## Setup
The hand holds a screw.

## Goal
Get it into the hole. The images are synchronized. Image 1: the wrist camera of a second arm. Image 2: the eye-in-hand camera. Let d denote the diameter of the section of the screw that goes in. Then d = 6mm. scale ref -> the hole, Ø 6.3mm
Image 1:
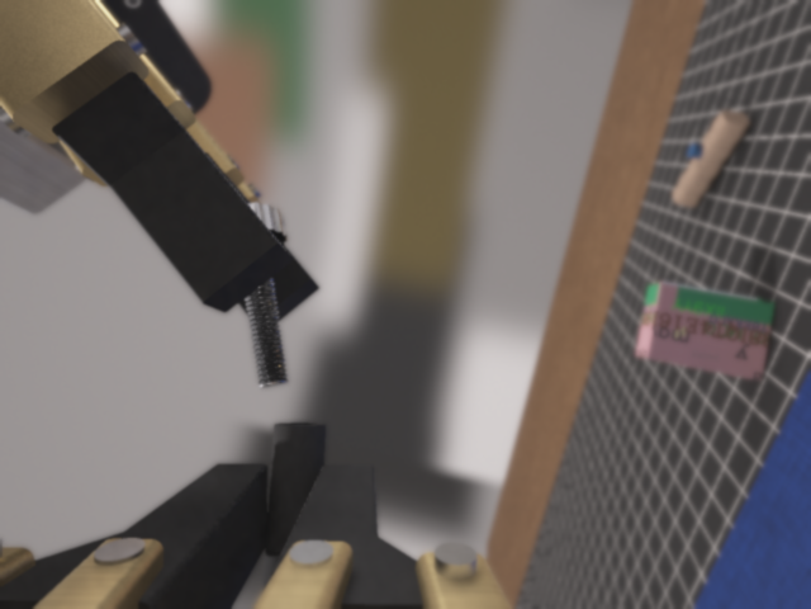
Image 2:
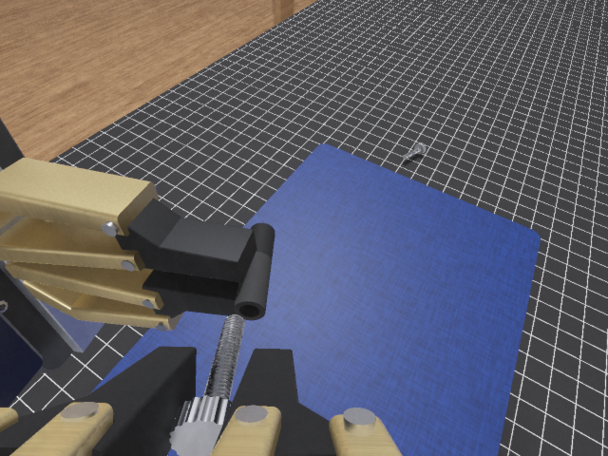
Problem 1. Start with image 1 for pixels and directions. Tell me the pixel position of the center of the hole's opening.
(300, 423)
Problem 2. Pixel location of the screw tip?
(274, 385)
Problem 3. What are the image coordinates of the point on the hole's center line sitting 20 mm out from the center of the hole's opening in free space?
(306, 319)
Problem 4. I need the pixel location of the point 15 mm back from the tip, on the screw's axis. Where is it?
(262, 309)
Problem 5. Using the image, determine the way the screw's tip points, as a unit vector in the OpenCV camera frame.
[0.22, 0.95, -0.21]
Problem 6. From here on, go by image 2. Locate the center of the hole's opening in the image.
(249, 311)
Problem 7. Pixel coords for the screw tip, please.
(235, 321)
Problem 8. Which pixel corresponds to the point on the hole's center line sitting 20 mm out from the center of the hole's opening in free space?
(239, 374)
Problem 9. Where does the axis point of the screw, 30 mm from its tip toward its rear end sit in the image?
(210, 423)
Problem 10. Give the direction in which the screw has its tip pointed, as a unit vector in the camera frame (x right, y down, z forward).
[0.00, -0.46, 0.89]
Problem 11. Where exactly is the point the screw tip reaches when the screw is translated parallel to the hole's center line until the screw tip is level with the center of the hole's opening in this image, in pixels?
(239, 301)
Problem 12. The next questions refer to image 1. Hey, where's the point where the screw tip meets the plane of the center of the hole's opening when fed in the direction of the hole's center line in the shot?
(271, 424)
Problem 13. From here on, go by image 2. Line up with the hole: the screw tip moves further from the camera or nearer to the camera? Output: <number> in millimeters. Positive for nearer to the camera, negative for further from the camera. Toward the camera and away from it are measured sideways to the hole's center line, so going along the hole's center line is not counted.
-4.0
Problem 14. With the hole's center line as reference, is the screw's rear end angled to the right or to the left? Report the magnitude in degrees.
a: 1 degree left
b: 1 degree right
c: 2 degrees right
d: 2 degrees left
d
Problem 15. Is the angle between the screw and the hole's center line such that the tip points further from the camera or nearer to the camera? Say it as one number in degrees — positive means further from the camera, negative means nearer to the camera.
13
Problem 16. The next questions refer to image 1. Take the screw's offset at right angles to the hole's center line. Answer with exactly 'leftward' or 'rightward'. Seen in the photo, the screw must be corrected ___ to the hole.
rightward
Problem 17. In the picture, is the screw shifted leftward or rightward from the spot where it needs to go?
It's shifted leftward.
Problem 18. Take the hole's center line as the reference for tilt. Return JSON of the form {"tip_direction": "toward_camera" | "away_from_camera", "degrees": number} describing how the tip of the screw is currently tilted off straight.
{"tip_direction": "toward_camera", "degrees": 5}
